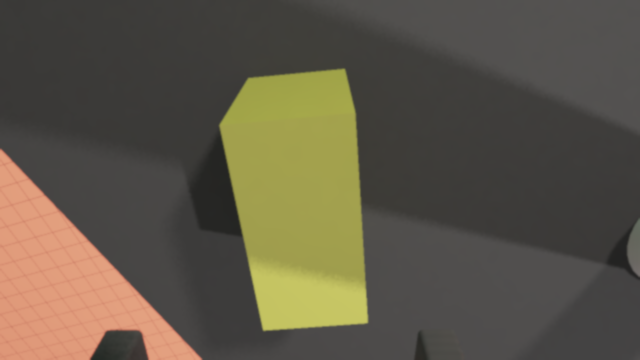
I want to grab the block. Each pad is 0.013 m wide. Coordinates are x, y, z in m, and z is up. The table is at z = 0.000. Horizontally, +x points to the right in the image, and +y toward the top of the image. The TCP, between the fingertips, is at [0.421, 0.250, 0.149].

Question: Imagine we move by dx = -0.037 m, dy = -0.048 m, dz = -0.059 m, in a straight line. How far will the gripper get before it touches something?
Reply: All the way

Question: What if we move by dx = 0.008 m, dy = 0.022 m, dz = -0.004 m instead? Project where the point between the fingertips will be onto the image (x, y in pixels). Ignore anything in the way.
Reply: [310, 274]
